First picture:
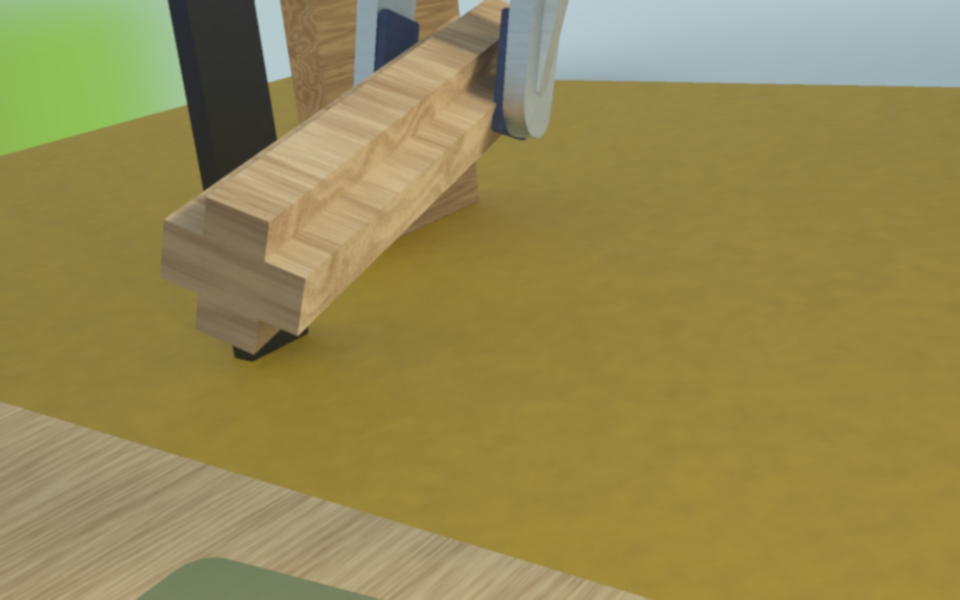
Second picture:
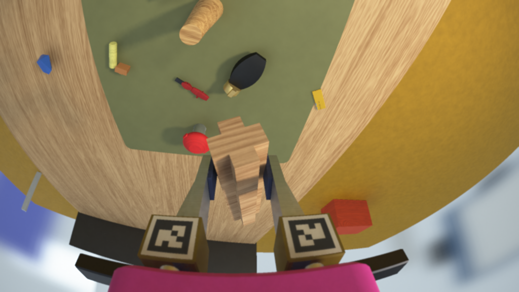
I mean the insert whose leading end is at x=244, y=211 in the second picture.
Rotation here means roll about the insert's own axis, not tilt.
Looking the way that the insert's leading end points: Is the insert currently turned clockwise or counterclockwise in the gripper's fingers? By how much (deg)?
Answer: counterclockwise, 19.5°
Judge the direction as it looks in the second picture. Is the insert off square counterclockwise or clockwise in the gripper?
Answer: counterclockwise
